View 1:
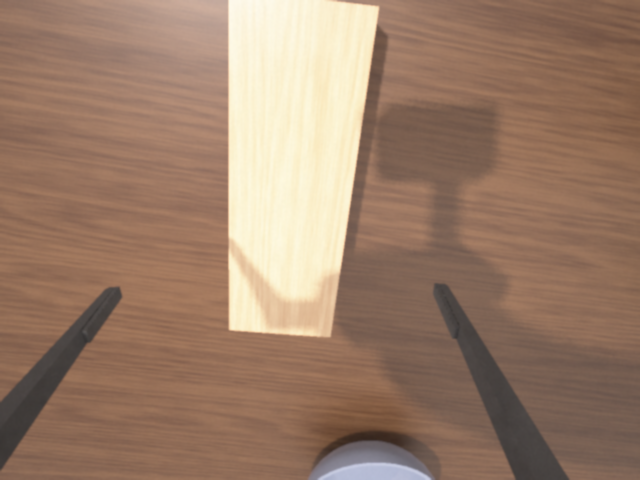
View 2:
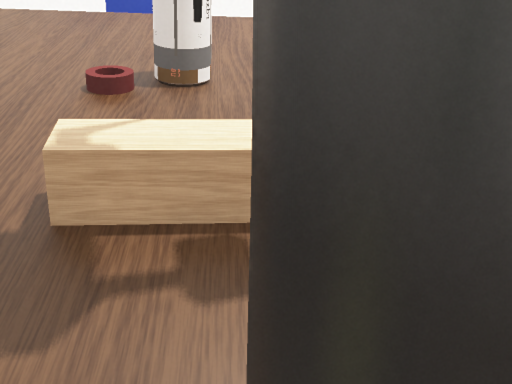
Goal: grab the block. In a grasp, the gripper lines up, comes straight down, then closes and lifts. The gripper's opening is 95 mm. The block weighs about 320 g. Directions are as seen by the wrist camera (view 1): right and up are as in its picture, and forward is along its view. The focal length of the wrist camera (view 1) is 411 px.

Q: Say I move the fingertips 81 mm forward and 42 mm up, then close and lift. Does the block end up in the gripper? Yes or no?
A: Yes
